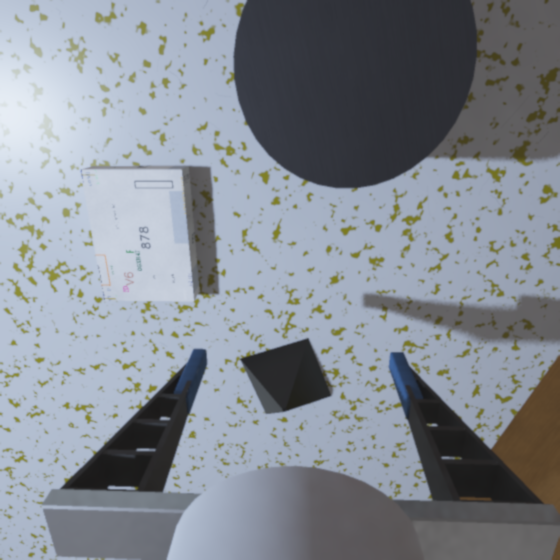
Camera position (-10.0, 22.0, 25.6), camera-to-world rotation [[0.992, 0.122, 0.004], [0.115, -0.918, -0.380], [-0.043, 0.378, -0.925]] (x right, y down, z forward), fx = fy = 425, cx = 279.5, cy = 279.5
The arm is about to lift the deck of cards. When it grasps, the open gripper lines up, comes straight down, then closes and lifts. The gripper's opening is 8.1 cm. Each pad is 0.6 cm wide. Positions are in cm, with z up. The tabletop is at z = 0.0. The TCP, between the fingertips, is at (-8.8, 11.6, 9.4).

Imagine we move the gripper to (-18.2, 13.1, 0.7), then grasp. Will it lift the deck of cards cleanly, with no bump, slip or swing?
Yes

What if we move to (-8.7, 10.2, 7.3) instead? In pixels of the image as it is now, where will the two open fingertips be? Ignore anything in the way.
(214, 359) and (375, 362)

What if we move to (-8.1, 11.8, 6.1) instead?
(233, 321) and (390, 323)

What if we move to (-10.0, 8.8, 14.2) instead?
(142, 488) and (363, 495)

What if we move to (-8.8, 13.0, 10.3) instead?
(204, 341) and (400, 344)

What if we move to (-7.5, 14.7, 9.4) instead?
(241, 299) and (435, 301)

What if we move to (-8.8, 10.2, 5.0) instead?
(221, 336) and (368, 338)

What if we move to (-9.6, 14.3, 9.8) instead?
(187, 306) and (383, 308)
